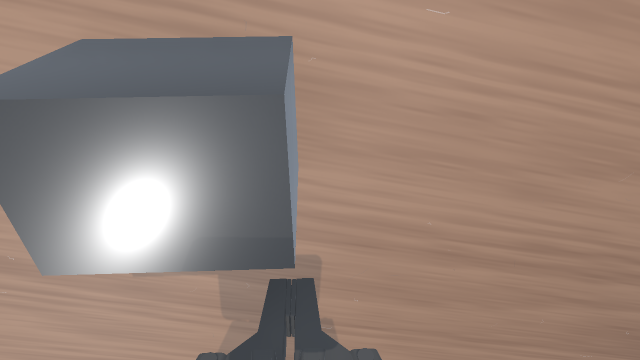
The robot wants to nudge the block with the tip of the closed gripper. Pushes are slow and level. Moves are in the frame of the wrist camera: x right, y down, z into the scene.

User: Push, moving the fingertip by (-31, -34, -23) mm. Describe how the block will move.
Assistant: It slides along with almost no turn.
